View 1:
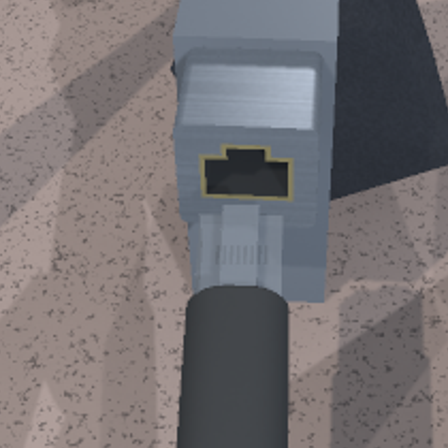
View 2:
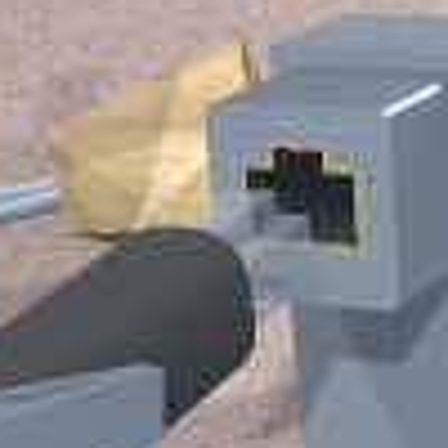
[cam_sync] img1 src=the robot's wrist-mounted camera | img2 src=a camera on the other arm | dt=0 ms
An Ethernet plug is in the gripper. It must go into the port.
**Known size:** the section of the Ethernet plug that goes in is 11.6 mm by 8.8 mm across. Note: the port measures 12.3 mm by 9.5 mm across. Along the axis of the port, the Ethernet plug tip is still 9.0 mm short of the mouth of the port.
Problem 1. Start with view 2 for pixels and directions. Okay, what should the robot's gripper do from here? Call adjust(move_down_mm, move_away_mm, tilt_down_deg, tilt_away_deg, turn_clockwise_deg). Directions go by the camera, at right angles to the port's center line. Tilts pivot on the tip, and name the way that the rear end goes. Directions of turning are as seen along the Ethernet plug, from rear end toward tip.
adjust(-1.2, -0.7, -5, 0, 0)

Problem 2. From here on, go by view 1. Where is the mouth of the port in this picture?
(246, 178)

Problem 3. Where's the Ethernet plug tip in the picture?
(241, 228)

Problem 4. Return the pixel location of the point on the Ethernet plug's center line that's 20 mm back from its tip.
(236, 345)

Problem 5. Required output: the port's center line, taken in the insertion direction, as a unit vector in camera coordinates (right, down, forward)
[0.07, -0.78, 0.63]

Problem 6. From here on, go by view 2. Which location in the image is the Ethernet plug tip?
(259, 243)

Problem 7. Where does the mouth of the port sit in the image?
(301, 206)

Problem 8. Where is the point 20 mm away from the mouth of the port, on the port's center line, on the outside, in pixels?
(202, 260)

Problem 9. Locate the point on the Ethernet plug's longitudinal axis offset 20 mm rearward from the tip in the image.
(164, 317)

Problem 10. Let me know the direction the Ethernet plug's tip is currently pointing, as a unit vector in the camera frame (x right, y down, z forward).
[0.37, -0.48, 0.79]

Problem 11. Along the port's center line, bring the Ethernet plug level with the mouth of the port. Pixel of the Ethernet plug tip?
(302, 220)

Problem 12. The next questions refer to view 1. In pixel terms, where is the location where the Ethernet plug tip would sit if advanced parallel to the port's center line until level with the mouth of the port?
(246, 184)

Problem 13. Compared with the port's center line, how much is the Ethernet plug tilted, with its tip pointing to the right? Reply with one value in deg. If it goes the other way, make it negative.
-3

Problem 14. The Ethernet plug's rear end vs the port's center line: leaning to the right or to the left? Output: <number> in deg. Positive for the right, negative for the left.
3

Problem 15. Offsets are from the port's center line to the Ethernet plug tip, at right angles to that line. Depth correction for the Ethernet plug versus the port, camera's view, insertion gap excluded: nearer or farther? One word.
nearer

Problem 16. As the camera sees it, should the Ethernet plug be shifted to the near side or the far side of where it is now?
the near side
